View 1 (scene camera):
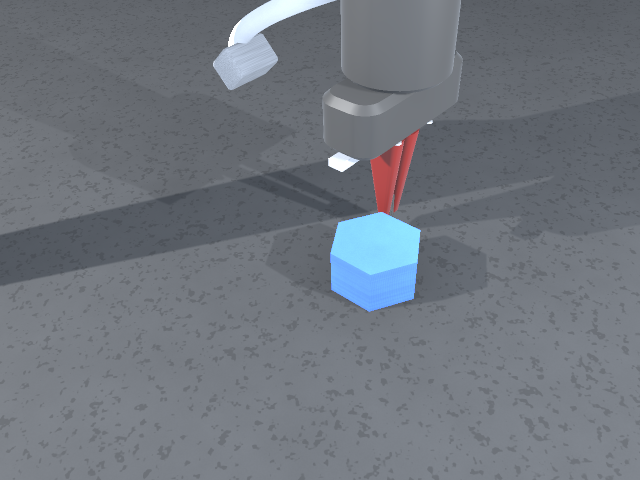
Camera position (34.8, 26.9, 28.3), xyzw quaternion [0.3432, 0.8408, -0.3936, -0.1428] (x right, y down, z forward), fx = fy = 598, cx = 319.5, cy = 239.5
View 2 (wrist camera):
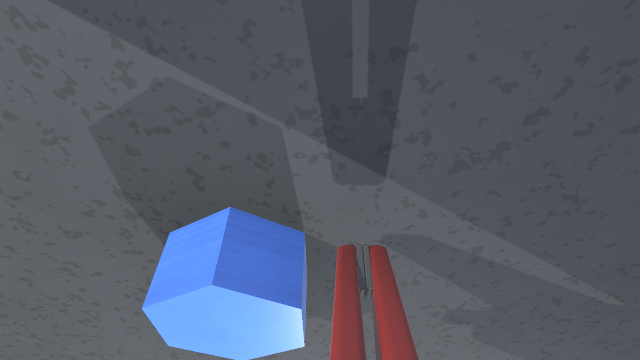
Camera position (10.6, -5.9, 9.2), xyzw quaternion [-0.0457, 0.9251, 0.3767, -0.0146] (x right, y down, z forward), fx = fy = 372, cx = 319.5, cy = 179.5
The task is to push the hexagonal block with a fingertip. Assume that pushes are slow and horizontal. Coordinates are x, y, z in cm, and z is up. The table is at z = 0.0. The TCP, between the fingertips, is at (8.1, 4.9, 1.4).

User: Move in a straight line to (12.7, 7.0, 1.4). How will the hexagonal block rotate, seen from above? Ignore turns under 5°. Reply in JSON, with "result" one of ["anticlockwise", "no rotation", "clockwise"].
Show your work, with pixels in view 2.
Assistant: The push goes from (361, 248) to (234, 272).
In view 2, it goes mostly left.
The center of mass is at (236, 289). Projected to the push's height, it's at (237, 283).
The push's line passes above the center of mass.
Pushing left, above the center of mass, turns it counterclockwise.
Answer: {"result": "anticlockwise"}

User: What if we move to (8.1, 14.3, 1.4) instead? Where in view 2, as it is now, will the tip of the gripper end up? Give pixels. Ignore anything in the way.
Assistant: (331, 351)

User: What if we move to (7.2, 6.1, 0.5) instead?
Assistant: (378, 249)
